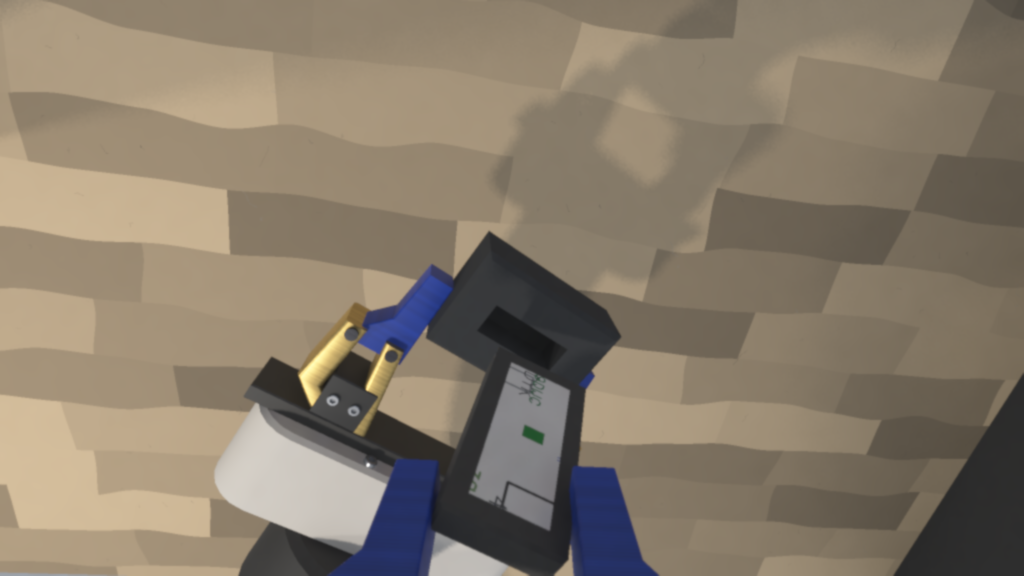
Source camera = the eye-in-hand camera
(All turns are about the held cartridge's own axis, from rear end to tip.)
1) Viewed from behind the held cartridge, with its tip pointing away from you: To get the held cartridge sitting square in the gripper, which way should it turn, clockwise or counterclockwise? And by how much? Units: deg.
counterclockwise, 21.7°
